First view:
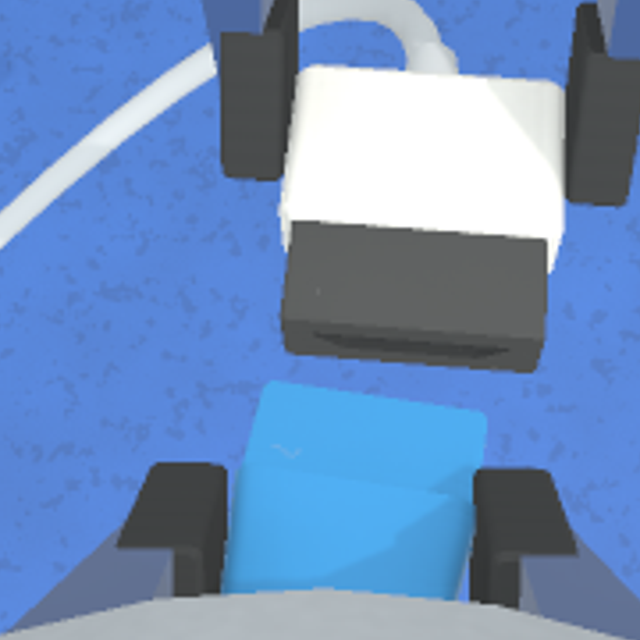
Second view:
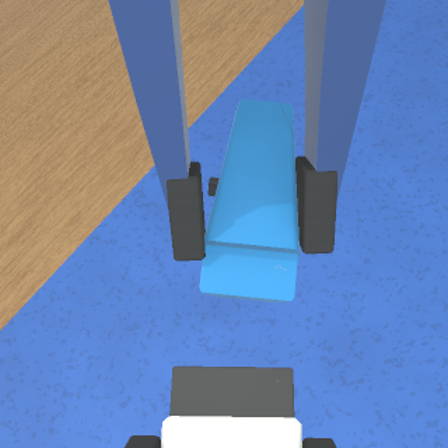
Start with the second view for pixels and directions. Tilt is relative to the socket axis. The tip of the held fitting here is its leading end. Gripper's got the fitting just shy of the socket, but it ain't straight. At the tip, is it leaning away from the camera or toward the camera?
Away
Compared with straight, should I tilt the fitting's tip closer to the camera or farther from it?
Closer to the camera.
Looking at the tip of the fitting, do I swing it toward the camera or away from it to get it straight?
Toward
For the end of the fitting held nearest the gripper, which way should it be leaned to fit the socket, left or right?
left
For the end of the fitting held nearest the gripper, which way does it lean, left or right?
right
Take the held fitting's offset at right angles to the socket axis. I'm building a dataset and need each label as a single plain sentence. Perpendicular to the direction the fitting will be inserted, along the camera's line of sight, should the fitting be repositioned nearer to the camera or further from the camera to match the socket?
It should be repositioned further from the camera.
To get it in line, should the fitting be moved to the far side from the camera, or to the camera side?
To the far side from the camera, 15.0 mm.
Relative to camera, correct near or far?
Far
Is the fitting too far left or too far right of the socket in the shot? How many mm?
Right, 2.8 mm
